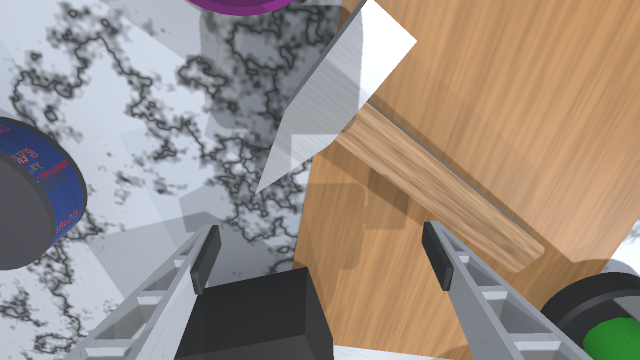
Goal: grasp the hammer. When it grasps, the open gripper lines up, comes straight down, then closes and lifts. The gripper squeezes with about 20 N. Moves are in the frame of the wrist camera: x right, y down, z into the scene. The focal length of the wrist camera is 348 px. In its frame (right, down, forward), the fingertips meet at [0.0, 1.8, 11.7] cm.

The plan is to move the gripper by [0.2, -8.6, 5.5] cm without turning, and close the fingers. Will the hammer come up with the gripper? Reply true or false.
false

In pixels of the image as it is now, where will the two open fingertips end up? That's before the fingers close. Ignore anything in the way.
[257, 44] and [394, 42]

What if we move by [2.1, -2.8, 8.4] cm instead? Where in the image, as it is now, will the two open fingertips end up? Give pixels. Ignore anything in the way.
[298, 163] and [416, 161]

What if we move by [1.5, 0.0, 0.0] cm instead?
[263, 234] and [465, 231]
